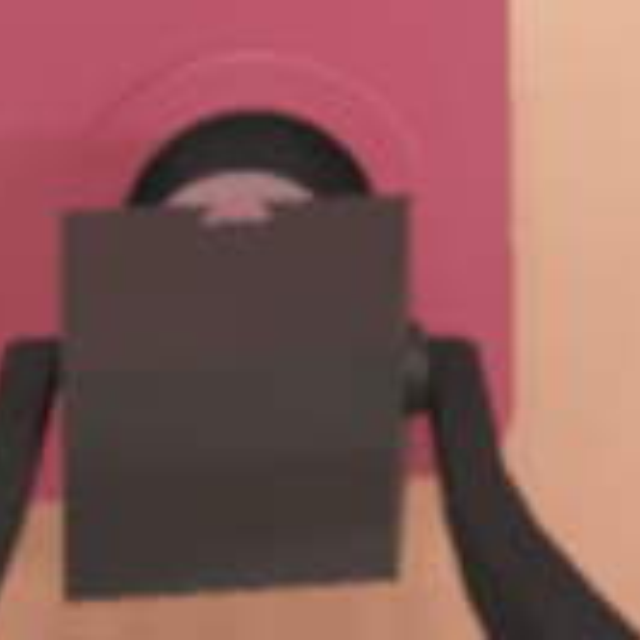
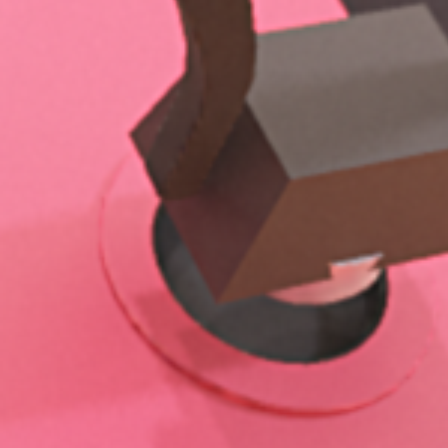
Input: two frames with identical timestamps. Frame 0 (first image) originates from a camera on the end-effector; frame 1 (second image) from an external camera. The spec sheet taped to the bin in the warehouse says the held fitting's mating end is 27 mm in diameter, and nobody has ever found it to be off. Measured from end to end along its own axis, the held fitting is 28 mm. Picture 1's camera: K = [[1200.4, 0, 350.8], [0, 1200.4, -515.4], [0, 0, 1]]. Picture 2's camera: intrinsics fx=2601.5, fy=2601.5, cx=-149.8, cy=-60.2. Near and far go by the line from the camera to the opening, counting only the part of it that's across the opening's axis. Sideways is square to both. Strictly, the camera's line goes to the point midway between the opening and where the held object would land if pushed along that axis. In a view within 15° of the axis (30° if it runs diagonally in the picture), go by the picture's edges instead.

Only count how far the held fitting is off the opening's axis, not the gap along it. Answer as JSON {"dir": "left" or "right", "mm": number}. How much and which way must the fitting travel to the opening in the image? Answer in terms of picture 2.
{"dir": "right", "mm": 0.8}

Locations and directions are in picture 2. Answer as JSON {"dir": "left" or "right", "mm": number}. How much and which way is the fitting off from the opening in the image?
{"dir": "left", "mm": 0.8}
